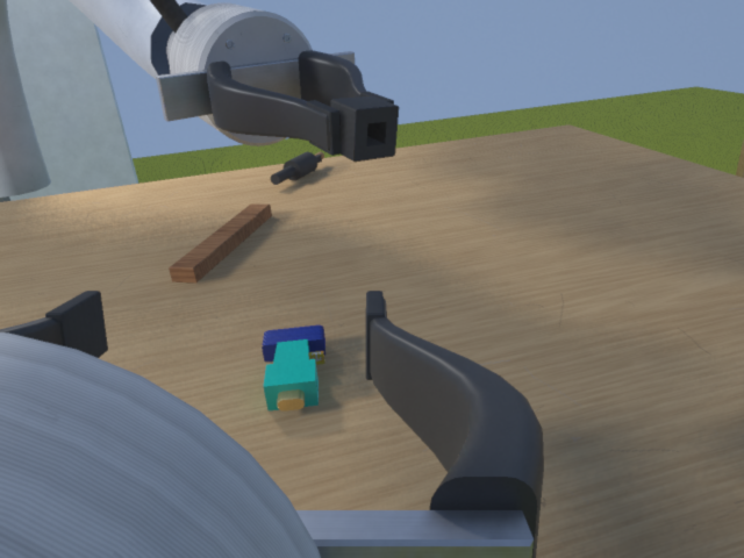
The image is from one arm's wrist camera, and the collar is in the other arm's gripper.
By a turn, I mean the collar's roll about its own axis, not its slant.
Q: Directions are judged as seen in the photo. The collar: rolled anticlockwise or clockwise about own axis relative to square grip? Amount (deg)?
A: 5° clockwise
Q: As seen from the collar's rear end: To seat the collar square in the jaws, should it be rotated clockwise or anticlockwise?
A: Clockwise
